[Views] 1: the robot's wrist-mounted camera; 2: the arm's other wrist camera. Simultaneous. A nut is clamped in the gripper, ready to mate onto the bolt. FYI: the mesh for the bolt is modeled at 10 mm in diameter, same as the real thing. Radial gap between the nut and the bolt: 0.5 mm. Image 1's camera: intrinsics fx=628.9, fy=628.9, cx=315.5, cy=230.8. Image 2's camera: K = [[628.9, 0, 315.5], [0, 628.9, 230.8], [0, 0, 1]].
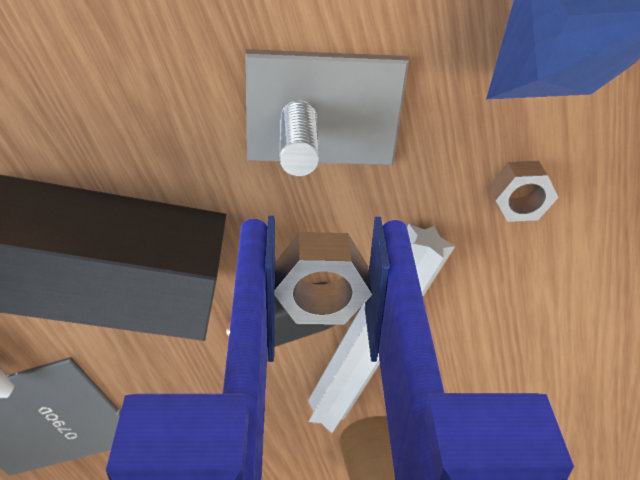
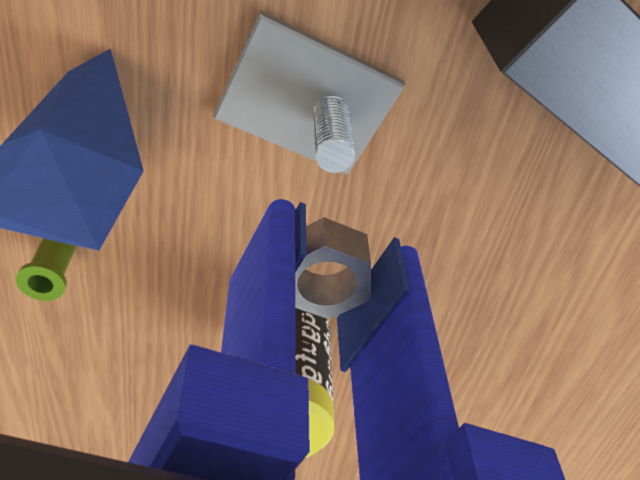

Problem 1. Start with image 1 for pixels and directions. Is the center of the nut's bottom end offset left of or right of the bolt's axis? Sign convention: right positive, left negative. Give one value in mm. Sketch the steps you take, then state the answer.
Leading end at [321, 263], bolt at [299, 160]
Gap along the axis ≈ 38.4 mm
Pushed straight on, it lands at [316, 161]
Its miss has a component of 16.8 px right
Scale that way ≈ 4.1 px/mm
Offset = 16.8 / 4.1 = 4.1 mm
Final answer: 4.1

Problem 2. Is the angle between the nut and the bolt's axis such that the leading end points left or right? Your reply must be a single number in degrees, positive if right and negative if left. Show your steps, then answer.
Leading end at [321, 263]
10 mm back along its center line: [323, 299]
If it were straight, that would be at [323, 299]
The difference has a component of 0.0 px left
At about 5.46 px/mm, that's 0.0 / 5.46 = 0.0 mm
Its tail end leans asin(0.0 / 10) = 0° that way
Final answer: 0

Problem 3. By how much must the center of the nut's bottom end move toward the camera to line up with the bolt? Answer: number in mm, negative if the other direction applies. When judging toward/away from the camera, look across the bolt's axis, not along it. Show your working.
Image 1: leading end at [321, 263], bolt at [299, 160]
Image 2: leading end at [325, 253], bolt at [335, 156]
Let g be the gap along the axis, d the offset away from image 1's camera, and s the offset to the right in image 1
s ≈ 4.1 mm
In image 1 it looks 20.2 mm out along the axis: 0.52 g + 0.86 d - 0.02 s = 20.2
In image 2 it looks 18.4 mm out along the axis: 0.53 g - 0.75 d - 0.4 s = 18.4
Solving: g = 38.4 mm, d = 0.4 mm
Final answer: 0.4

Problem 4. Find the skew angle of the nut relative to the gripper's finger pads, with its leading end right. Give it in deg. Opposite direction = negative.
0

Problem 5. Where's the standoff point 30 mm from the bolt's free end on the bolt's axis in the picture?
[299, 236]

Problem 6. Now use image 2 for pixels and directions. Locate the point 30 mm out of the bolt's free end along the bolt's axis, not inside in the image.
[341, 234]

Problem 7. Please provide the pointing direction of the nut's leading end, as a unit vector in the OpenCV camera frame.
[-0.02, -0.63, 0.78]

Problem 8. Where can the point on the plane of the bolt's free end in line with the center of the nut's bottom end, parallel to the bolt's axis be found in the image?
[320, 149]
